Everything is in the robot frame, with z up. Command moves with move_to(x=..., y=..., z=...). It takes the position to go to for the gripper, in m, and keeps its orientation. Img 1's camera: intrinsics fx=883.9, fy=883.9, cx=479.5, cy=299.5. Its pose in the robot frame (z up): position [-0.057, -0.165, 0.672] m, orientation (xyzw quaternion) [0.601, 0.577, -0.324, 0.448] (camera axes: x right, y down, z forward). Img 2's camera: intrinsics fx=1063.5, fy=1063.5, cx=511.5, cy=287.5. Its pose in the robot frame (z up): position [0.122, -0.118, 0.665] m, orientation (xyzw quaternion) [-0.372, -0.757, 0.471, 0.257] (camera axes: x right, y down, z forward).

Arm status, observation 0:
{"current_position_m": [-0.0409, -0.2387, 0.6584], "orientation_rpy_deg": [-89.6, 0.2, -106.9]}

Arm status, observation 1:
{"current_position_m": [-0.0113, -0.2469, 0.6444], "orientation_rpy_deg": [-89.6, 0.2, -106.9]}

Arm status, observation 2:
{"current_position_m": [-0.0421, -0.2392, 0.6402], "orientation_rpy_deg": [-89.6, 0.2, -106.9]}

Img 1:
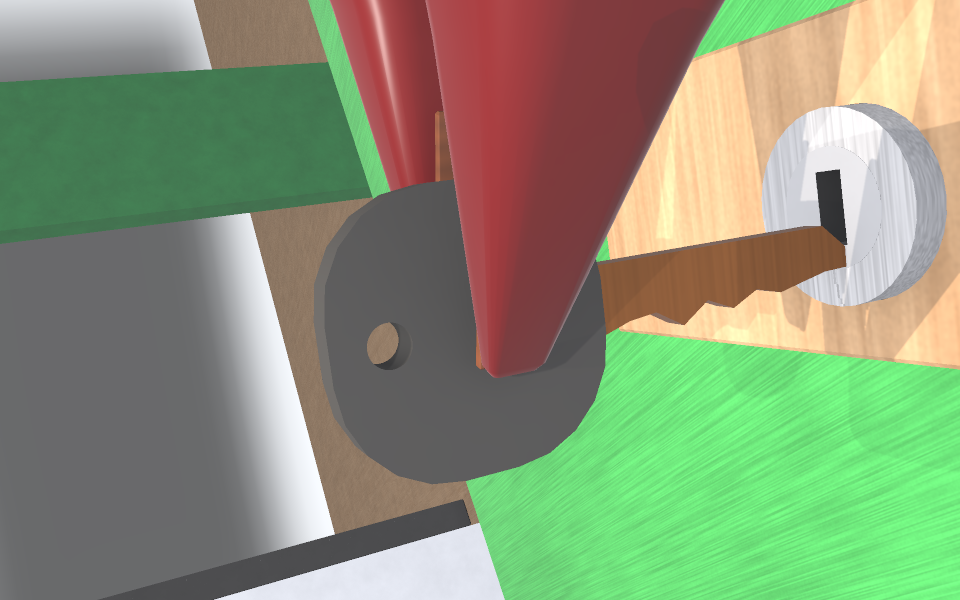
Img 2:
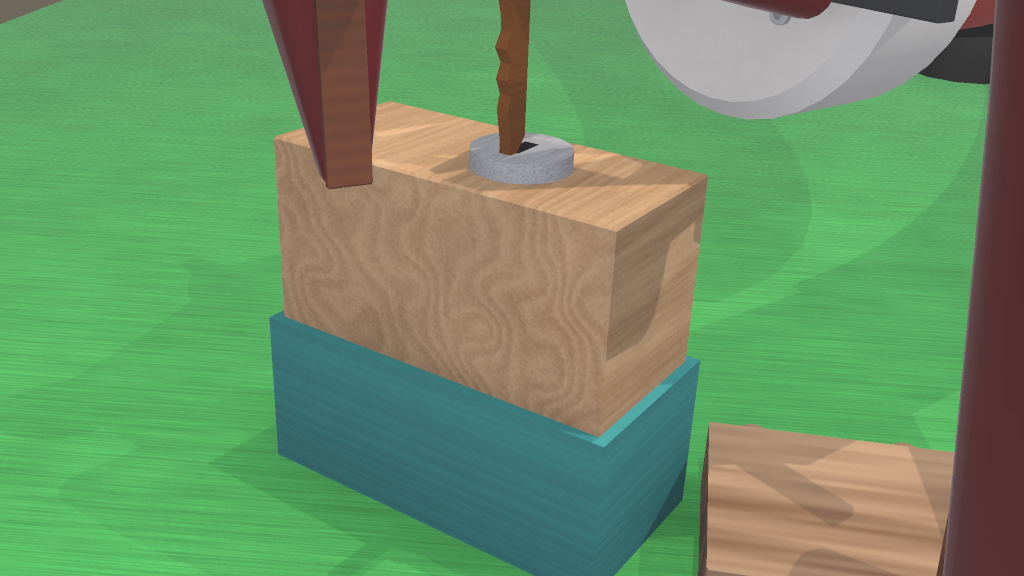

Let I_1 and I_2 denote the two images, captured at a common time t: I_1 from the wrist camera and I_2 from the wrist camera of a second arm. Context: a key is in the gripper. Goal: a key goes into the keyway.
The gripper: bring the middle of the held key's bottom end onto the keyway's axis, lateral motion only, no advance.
move_to(x=-0.0473, y=-0.2395, z=0.6402)
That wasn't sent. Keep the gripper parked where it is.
move_to(x=-0.0421, y=-0.2392, z=0.6402)
